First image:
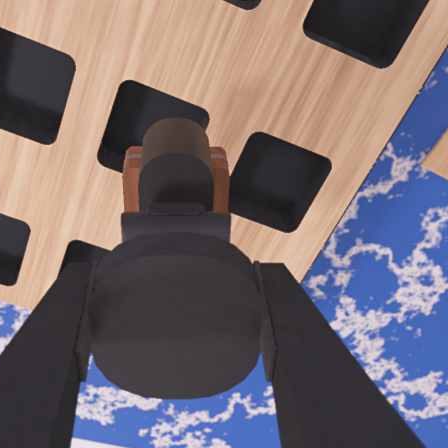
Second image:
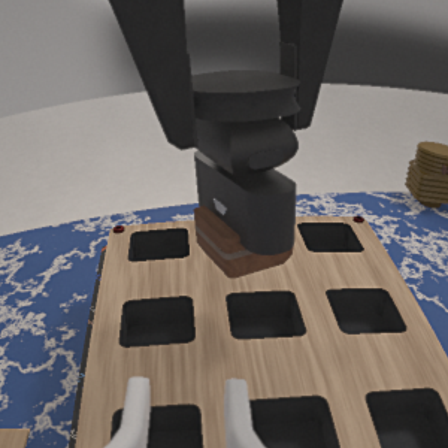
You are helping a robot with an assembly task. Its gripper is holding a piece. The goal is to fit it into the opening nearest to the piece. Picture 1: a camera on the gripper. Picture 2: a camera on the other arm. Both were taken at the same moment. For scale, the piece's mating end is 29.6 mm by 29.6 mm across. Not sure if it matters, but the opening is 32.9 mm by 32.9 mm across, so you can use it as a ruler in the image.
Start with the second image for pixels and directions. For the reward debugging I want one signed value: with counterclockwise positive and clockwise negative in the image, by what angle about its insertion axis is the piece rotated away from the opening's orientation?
21.1°
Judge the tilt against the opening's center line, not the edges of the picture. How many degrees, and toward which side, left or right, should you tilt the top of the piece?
2.0 degrees, right
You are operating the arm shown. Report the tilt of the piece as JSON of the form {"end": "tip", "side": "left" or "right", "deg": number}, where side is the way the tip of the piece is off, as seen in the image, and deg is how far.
{"end": "tip", "side": "right", "deg": 2.0}
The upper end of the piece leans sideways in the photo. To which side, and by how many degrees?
Left, 2.0°
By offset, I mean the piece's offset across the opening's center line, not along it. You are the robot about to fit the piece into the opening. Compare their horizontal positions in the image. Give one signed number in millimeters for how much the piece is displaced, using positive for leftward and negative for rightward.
+10 mm
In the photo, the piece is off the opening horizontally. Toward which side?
The left side
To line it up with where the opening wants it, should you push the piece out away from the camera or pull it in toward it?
Push out
